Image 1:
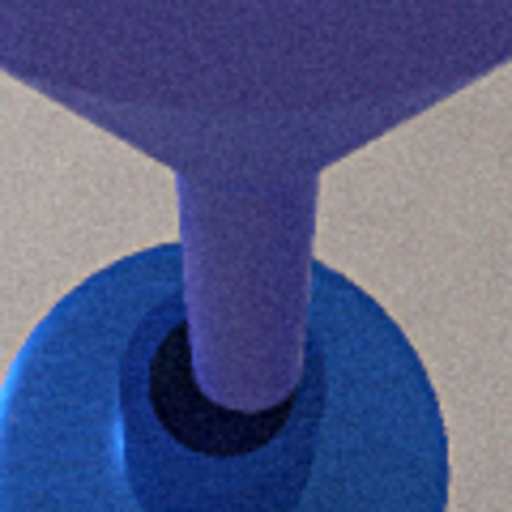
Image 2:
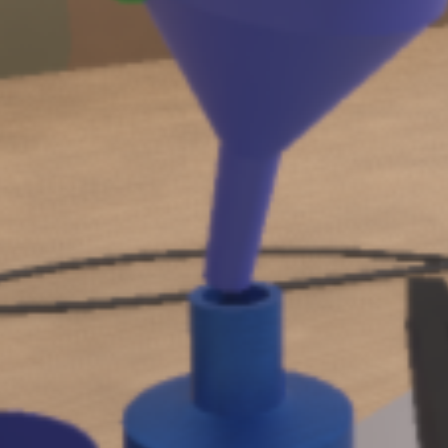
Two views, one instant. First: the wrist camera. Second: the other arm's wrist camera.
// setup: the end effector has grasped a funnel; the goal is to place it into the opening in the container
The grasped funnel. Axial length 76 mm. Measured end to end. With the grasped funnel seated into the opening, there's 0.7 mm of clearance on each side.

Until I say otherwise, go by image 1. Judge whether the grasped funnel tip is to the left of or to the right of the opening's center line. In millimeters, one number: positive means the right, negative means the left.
2.1
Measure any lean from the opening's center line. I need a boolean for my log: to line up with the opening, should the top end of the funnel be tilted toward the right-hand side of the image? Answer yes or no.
yes
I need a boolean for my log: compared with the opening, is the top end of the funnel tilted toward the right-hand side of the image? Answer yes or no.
no
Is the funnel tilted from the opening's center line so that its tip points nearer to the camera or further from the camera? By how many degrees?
Nearer, 17 degrees
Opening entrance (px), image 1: (223, 382)
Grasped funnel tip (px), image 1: (247, 364)
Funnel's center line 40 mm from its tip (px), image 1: (247, 51)
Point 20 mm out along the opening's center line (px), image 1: (227, 307)
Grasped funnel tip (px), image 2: (227, 277)
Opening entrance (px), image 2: (235, 294)
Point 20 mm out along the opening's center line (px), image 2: (233, 198)
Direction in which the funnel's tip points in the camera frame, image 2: [-0.18, 0.89, 0.41]
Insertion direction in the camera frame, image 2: [0.01, 0.98, 0.19]
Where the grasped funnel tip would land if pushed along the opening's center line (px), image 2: (227, 296)
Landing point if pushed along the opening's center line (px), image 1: (246, 377)
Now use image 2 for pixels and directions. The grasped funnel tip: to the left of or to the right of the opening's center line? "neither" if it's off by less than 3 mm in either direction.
neither
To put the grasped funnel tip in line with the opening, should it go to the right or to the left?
Right
